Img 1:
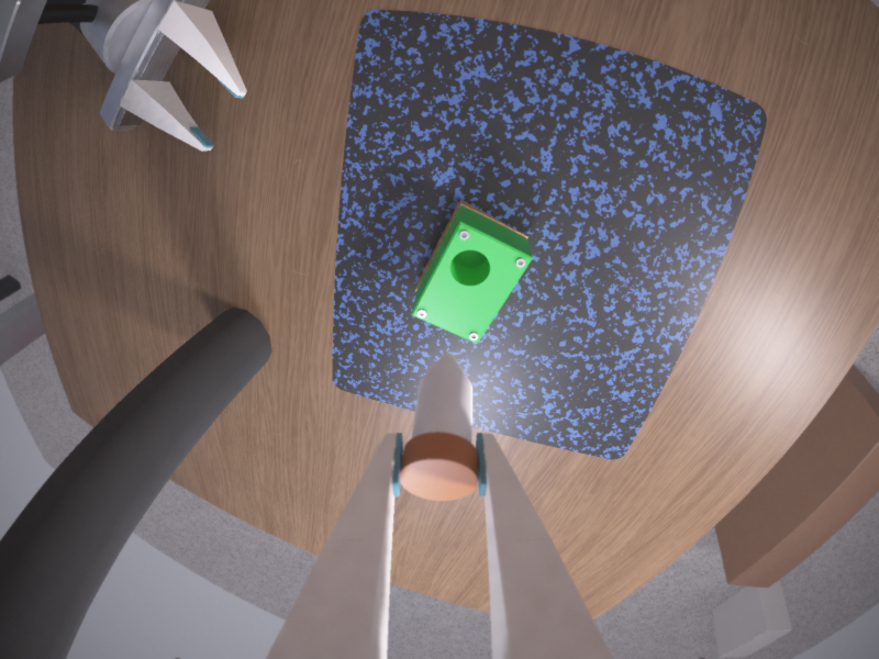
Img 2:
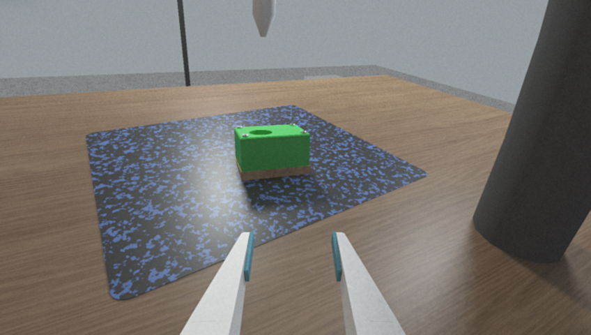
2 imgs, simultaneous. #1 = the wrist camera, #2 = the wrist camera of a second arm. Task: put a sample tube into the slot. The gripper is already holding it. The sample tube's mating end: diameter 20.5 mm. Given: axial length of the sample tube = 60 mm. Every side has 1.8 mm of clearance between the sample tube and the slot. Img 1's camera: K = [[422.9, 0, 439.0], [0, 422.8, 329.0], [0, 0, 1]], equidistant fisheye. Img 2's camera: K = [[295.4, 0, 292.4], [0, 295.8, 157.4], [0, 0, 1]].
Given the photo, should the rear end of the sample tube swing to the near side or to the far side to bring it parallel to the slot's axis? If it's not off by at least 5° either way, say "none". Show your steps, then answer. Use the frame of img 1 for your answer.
If it were straight, the sample tube would be seen about 38° from end-on
It's seen about 41° from end-on
Its rear end leans 41 - 38 = 3° to the far side, so its tip points to the near side
Answer: none
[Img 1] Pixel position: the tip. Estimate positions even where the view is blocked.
(448, 357)
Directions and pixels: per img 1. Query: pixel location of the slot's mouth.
(470, 268)
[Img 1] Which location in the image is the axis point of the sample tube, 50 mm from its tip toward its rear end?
(440, 456)
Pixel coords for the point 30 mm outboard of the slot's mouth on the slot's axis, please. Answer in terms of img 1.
(469, 292)
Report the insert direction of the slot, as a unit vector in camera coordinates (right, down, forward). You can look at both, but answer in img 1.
[0.07, -0.55, 0.83]
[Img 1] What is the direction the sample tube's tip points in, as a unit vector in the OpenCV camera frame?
[0.06, -0.60, 0.80]
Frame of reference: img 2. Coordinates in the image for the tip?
(263, 36)
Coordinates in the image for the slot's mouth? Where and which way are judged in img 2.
(260, 132)
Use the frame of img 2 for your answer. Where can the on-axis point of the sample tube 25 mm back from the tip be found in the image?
(264, 6)
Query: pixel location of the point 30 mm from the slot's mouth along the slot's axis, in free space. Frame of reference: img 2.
(260, 102)
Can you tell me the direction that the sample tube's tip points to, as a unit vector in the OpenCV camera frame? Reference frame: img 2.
[-0.06, 0.96, 0.27]
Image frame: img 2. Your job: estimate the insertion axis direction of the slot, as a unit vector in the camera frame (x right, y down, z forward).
[-0.02, 0.95, 0.31]
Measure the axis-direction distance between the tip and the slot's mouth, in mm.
90.1 mm
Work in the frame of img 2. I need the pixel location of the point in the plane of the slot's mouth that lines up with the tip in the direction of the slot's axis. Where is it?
(264, 134)
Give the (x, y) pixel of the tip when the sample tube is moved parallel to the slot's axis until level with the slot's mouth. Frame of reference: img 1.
(455, 265)
